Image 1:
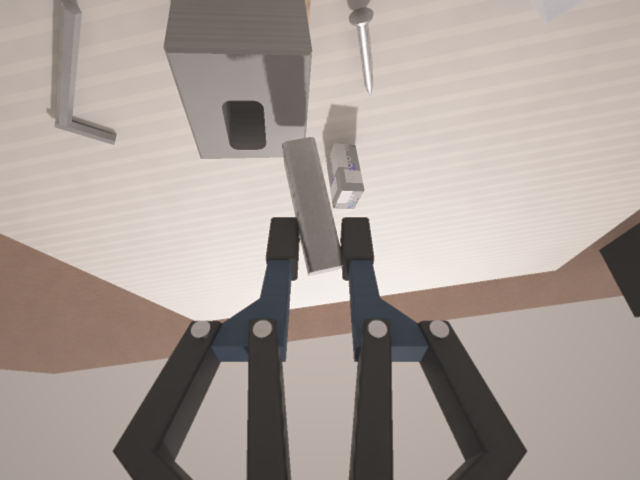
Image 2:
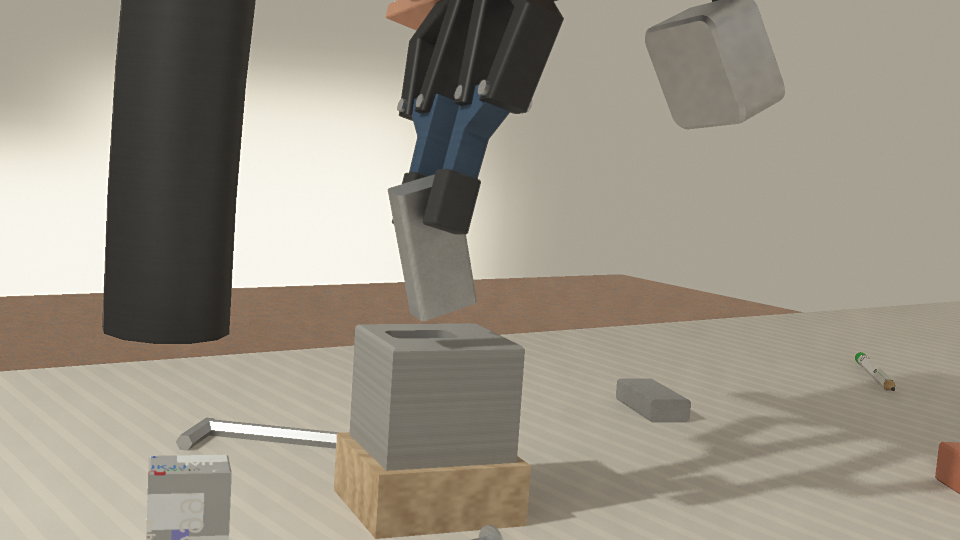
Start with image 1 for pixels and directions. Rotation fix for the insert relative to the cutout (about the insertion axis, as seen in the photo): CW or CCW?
CW
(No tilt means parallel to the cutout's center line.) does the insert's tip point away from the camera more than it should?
no
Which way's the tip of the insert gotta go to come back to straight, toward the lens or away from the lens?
Away
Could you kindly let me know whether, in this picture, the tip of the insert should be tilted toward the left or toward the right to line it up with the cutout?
The tip should be tilted toward the right.
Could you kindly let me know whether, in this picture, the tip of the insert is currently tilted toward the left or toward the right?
The tip is tilted toward the left.
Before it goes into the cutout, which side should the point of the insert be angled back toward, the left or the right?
It should be angled back toward the right.
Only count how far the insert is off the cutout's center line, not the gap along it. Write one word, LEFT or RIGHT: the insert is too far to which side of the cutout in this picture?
RIGHT
